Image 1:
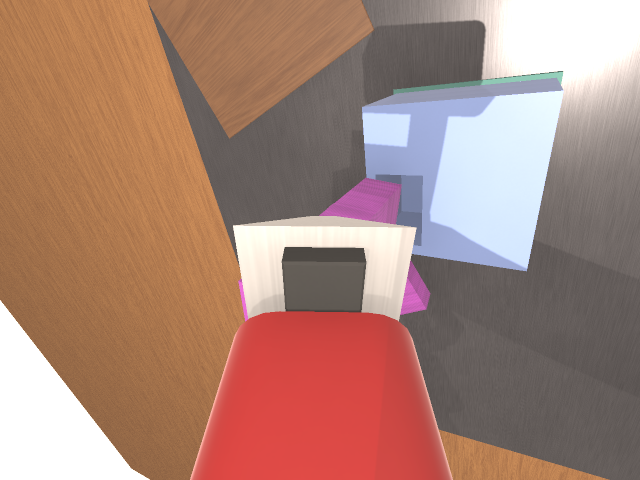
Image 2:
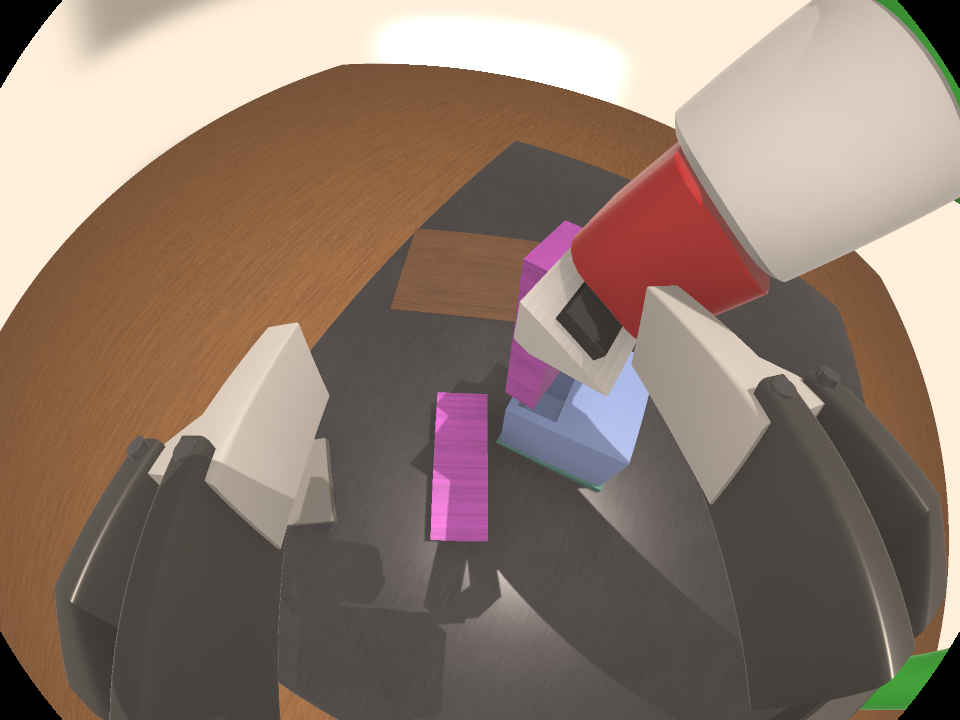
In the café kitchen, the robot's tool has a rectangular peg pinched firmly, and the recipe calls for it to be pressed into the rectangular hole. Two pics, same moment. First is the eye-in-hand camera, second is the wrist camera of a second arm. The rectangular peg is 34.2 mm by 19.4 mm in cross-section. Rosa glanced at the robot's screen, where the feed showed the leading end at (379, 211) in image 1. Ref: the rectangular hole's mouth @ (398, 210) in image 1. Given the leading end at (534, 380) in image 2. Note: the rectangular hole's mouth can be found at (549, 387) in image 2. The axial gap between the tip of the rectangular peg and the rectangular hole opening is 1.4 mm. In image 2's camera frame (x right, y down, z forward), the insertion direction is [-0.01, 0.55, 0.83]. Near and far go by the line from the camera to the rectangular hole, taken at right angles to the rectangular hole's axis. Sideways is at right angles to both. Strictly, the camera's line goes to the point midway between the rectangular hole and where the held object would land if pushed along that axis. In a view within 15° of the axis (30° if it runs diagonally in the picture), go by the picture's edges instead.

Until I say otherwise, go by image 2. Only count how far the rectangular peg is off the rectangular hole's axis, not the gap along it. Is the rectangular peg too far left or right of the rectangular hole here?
left

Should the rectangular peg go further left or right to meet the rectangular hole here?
right

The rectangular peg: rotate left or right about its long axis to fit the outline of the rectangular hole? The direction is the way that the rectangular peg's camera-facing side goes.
Right

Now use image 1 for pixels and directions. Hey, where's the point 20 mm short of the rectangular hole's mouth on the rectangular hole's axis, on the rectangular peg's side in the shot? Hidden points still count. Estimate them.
(385, 227)

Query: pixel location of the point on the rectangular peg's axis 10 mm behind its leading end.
(372, 218)

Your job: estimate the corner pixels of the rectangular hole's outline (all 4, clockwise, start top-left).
(375, 174), (422, 175), (421, 246), (378, 240)

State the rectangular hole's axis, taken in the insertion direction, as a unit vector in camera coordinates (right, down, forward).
[0.50, -0.47, 0.73]

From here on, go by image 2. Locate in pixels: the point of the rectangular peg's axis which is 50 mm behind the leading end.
(548, 327)

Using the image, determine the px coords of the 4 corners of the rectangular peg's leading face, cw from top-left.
(535, 353), (561, 368), (532, 409), (505, 391)

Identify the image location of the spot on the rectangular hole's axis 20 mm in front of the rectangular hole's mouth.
(555, 369)

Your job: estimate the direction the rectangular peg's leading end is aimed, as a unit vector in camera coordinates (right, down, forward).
[-0.01, 0.55, 0.83]

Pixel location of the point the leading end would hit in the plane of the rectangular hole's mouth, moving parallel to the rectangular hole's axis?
(534, 381)

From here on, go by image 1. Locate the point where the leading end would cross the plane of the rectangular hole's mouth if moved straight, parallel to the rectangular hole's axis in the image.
(380, 210)

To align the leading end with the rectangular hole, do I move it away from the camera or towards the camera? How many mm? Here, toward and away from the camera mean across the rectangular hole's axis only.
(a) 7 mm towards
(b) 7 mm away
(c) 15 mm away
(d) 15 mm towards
a

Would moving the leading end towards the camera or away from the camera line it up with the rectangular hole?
Towards
